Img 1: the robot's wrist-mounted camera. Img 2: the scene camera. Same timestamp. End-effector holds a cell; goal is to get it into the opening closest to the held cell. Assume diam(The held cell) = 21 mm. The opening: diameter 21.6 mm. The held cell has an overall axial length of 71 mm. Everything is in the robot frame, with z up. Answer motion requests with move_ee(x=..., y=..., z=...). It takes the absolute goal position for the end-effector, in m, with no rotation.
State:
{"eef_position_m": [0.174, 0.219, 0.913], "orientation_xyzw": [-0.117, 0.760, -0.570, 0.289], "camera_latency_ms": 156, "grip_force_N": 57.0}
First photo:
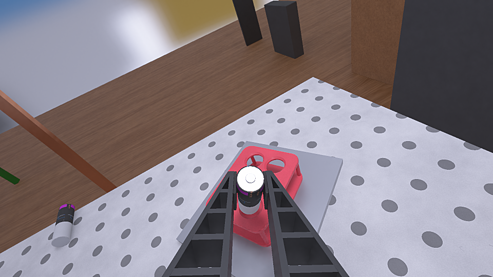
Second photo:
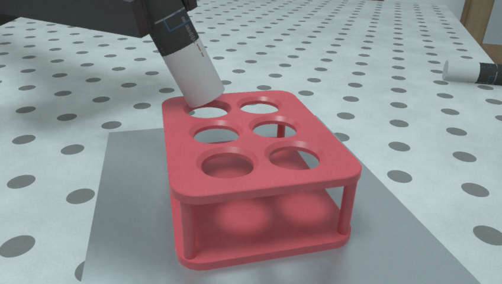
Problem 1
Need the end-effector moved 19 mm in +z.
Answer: move_ee(x=0.174, y=0.219, z=0.932)

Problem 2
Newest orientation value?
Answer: [-0.117, 0.760, -0.570, 0.289]
